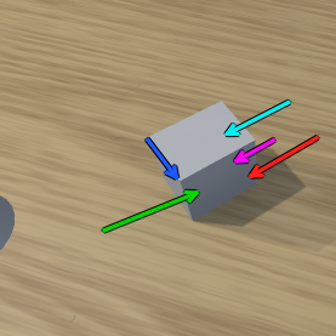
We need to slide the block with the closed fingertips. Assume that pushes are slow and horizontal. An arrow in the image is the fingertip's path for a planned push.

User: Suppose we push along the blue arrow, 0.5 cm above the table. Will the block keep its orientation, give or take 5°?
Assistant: No.
